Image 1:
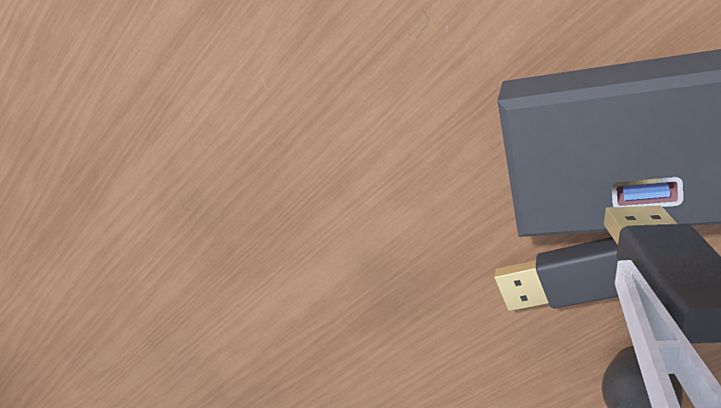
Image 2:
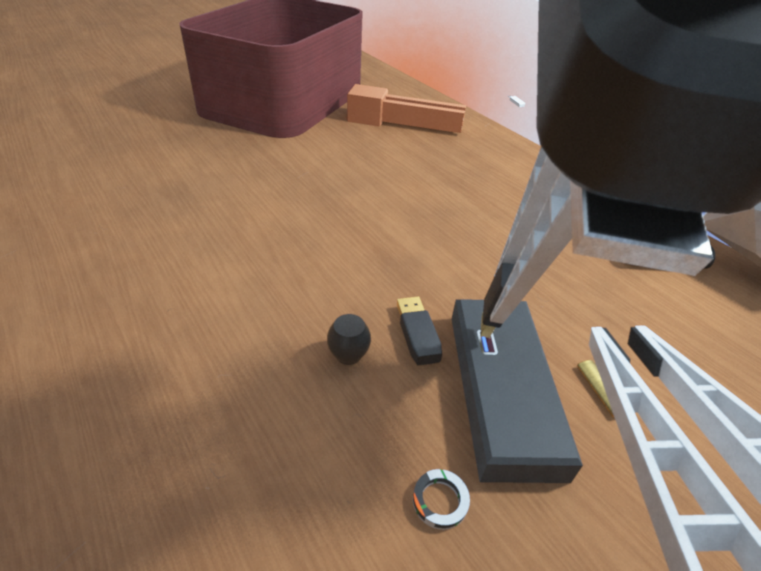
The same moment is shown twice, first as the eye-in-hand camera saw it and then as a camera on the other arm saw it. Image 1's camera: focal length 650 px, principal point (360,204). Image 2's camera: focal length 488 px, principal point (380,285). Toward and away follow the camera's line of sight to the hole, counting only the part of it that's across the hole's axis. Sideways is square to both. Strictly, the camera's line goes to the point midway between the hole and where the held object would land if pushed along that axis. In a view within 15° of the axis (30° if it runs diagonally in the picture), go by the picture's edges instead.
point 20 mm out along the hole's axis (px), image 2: (496,311)
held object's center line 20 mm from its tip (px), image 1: (669,261)
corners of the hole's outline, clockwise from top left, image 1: (616,186), (677,181), (678,201), (617,206)
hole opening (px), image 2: (487,342)
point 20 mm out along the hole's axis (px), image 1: (656,239)
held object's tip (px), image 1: (632,215)
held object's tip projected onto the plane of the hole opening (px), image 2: (482,335)
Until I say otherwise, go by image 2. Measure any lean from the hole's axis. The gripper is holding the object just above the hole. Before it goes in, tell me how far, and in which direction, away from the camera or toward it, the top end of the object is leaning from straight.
14 degrees, toward the camera
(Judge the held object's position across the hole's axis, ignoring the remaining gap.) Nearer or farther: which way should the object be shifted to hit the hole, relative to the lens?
Nearer
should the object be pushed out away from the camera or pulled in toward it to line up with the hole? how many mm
pulled in toward the camera, 2.9 mm
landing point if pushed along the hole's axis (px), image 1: (629,200)
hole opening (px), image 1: (646,193)
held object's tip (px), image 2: (485,325)
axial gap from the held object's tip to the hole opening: 6.8 mm
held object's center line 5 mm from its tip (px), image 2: (488,320)
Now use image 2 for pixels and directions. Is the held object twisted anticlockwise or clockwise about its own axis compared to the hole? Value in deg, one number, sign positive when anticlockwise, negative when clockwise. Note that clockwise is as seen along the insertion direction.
-11
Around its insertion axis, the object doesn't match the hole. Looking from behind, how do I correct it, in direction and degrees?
Counter-clockwise by 11°
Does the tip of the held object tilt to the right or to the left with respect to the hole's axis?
left
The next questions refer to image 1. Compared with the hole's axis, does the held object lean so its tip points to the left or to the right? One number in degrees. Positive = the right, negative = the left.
-15
